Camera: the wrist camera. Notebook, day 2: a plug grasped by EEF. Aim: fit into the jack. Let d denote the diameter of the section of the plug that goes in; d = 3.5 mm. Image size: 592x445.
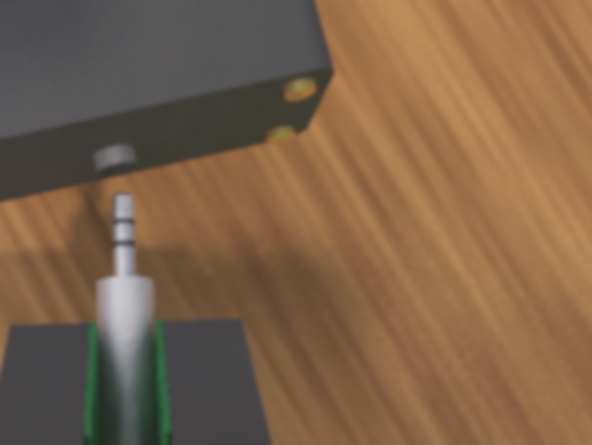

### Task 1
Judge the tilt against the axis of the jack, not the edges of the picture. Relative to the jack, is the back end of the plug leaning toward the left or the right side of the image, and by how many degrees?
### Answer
Toward the left side, 11.9 degrees

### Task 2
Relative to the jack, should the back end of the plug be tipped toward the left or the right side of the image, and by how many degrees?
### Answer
Toward the right side, 11.9 degrees

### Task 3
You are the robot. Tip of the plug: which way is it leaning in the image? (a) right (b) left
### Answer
a
